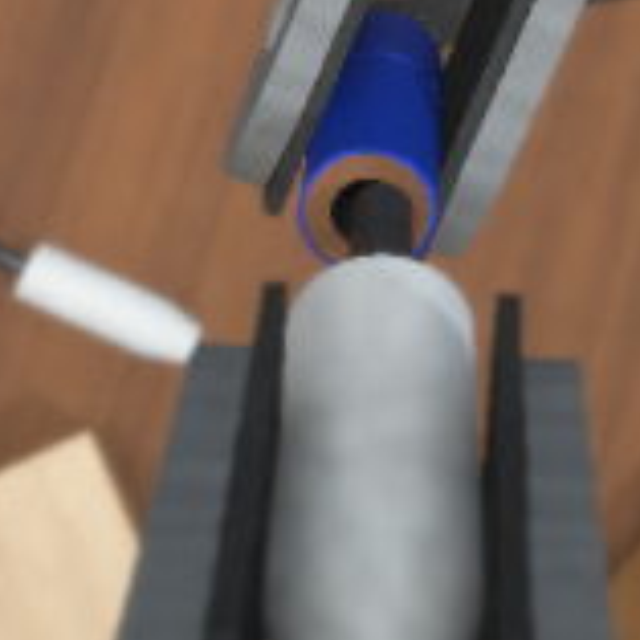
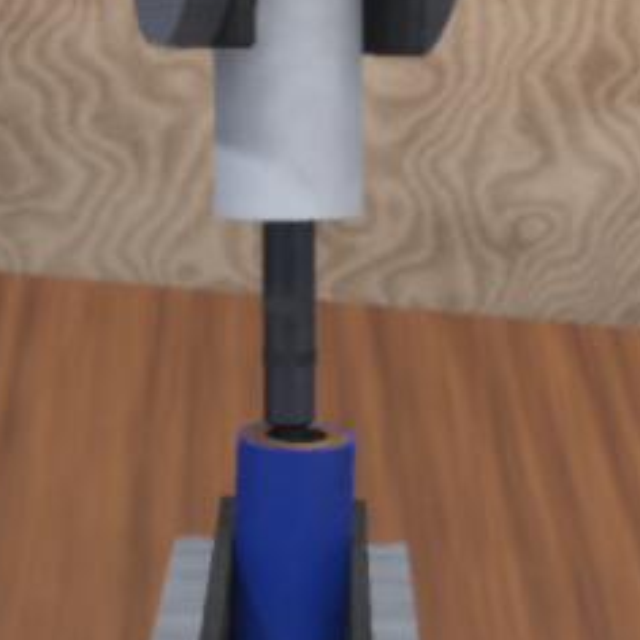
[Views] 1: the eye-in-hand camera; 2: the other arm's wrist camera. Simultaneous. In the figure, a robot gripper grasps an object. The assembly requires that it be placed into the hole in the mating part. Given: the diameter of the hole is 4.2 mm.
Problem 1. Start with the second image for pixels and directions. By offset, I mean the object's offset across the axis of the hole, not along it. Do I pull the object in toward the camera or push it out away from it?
Push it out away from the camera, 1.0 mm.

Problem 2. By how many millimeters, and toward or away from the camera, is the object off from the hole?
1.0 mm toward the camera.

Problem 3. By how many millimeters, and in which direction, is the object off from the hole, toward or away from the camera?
1.0 mm toward the camera

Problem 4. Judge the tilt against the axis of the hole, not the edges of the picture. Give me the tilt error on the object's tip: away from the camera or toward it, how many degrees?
Toward the camera, 4°

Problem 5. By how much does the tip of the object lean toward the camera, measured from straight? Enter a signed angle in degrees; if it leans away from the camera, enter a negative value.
4°

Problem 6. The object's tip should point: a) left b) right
a
